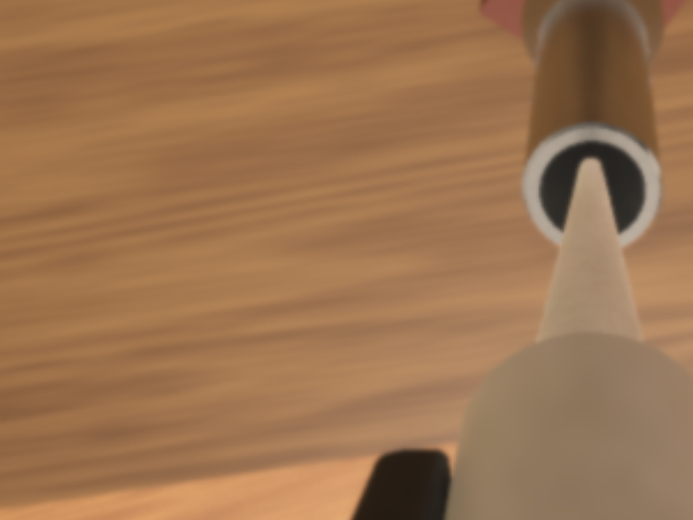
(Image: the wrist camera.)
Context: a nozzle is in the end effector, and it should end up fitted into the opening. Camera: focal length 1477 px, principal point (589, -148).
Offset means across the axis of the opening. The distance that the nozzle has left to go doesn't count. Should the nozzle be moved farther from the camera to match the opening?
Yes
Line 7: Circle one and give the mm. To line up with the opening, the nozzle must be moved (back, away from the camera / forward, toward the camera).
Back, away from the camera, 3.8 mm
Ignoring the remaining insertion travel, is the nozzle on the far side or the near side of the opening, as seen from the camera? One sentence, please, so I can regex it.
It is on the near side.
